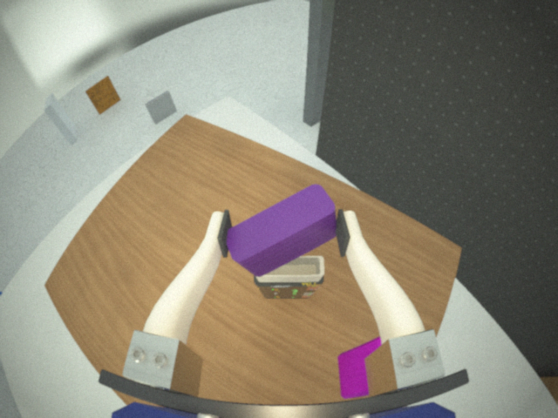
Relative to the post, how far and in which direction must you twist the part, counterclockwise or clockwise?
Twist it 25° clockwise.
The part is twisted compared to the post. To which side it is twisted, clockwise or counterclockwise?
Counterclockwise
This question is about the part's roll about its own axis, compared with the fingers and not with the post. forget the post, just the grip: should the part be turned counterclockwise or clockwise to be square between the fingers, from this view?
clockwise
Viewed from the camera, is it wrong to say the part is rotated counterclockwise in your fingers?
No
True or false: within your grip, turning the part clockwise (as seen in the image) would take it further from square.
False
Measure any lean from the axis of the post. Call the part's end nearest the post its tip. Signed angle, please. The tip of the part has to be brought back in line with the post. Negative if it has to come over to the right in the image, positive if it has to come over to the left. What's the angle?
14°
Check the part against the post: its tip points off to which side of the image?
Right
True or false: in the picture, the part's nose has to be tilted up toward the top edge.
True
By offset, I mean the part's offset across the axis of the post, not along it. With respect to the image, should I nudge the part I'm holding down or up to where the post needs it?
down
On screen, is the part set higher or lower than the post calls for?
higher
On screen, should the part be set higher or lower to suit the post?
lower
